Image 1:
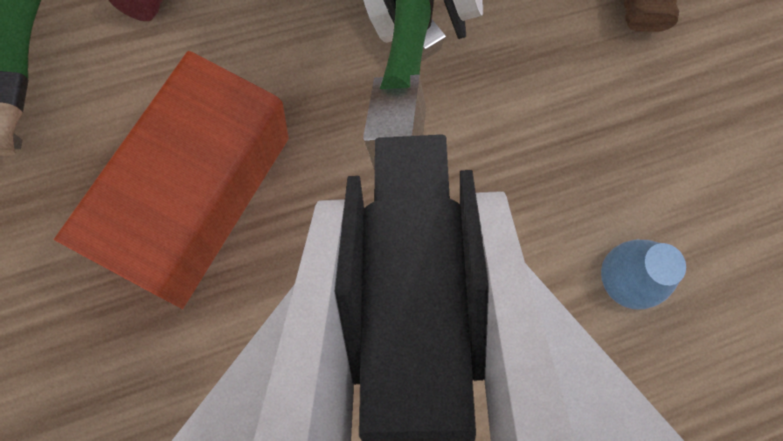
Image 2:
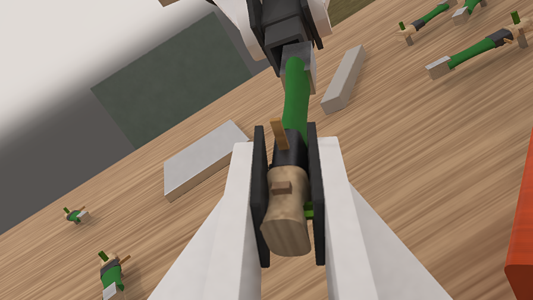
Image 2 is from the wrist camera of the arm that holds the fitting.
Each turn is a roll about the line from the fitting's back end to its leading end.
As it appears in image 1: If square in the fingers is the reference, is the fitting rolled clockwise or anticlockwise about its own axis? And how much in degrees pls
10 deg clockwise
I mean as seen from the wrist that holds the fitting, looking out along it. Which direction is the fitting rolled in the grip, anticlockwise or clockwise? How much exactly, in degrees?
10 deg anticlockwise
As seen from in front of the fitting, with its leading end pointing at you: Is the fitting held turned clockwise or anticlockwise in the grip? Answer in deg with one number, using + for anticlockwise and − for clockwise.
-10
